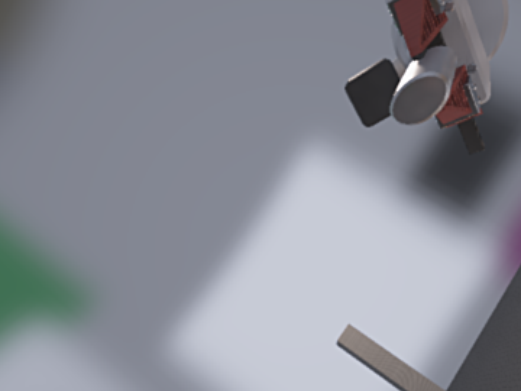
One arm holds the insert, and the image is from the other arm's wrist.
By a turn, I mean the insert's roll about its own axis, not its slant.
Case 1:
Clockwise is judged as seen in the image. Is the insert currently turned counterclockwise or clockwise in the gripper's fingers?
Counterclockwise
